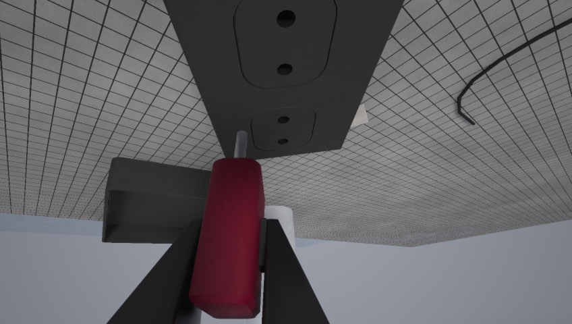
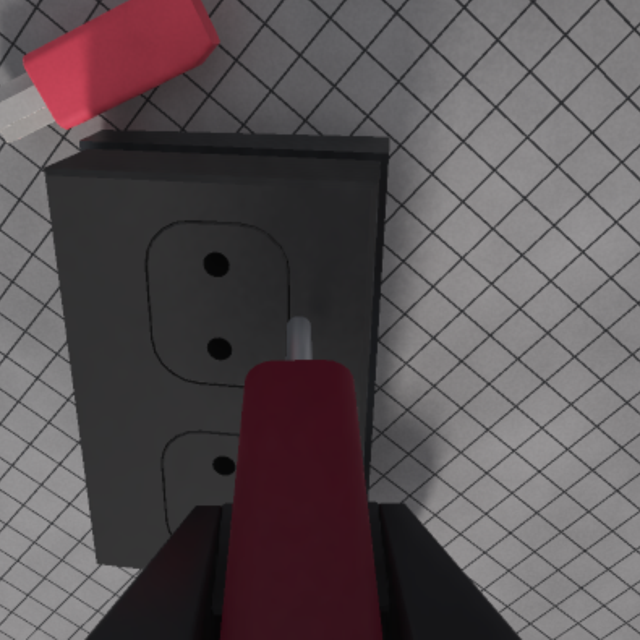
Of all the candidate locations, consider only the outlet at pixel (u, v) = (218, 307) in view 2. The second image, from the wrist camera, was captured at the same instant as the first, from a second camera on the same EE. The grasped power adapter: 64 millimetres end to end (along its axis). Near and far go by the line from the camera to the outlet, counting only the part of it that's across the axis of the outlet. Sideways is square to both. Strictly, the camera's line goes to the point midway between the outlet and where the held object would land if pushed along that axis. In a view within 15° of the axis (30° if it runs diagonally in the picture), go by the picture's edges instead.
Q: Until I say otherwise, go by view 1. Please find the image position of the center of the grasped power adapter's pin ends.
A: [245, 148]
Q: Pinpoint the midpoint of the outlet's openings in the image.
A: [283, 131]
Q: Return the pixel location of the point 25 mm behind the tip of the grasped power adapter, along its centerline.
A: [240, 198]
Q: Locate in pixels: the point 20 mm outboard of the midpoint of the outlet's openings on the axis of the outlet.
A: [289, 169]
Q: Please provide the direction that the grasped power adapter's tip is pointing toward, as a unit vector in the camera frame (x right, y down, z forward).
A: [-0.01, -0.81, 0.58]
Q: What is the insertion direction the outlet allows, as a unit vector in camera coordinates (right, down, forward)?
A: [-0.15, -0.90, 0.41]
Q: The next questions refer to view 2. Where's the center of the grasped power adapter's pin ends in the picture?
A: [299, 364]
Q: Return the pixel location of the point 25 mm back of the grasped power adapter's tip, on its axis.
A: [300, 468]
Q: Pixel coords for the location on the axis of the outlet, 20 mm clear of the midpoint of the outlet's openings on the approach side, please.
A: [189, 355]
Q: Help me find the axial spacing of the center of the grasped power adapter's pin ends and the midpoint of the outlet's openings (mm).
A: 10
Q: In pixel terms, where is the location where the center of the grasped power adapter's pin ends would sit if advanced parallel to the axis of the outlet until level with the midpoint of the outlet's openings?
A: [306, 340]
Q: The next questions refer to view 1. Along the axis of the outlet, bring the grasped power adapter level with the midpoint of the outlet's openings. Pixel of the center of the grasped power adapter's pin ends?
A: [243, 129]
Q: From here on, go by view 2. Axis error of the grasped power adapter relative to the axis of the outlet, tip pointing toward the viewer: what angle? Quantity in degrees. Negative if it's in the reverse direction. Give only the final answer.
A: 7
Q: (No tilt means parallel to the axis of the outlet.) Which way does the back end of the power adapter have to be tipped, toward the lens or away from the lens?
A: Toward the lens
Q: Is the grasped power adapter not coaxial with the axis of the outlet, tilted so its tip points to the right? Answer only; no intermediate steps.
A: no
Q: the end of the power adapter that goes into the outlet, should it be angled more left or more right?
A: right
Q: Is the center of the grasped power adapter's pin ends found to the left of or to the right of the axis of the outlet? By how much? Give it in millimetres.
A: 19 mm right
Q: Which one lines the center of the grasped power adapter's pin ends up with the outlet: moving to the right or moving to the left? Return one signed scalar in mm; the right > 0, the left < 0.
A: -19
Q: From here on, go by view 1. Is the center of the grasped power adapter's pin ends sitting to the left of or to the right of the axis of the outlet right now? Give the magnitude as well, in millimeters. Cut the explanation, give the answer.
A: 18 mm left
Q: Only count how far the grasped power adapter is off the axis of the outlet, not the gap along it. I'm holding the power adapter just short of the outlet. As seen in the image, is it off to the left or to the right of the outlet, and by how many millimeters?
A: To the left, 18 mm
